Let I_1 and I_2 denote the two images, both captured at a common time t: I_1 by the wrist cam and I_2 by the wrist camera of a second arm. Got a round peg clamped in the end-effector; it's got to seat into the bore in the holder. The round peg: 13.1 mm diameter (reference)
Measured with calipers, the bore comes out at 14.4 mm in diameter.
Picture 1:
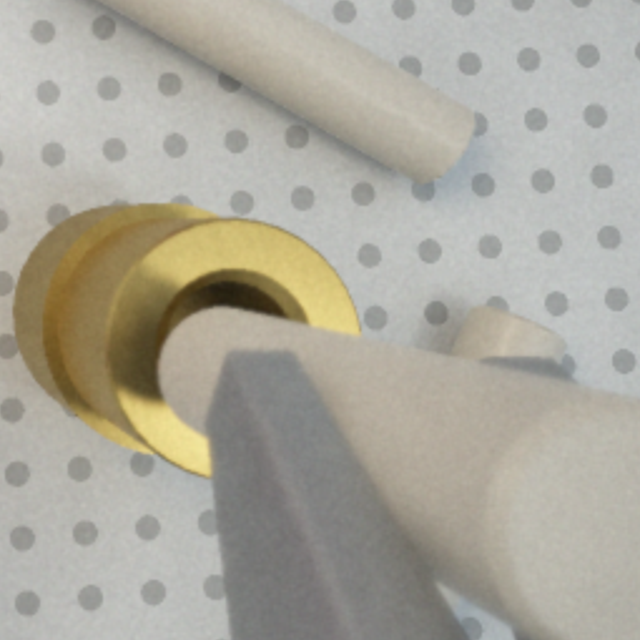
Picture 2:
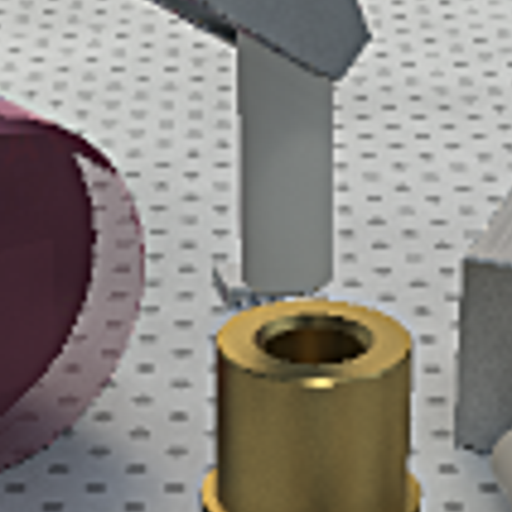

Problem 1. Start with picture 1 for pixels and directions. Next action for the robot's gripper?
Move the round peg 3 mm toward the top of the picture and 4 mm away from the viewer. Then push it straight in.
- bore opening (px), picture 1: (235, 349)
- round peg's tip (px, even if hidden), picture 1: (221, 372)
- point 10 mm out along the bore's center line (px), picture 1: (271, 360)
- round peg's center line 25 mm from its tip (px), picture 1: (319, 412)
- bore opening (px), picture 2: (314, 338)
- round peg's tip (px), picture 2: (287, 281)
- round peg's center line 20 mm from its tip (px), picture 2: (285, 148)
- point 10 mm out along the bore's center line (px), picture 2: (315, 274)
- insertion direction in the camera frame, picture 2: [-0.03, 0.90, 0.44]
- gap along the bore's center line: 8 mm
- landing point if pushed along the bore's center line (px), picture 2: (286, 331)
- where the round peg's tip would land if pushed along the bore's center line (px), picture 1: (196, 362)
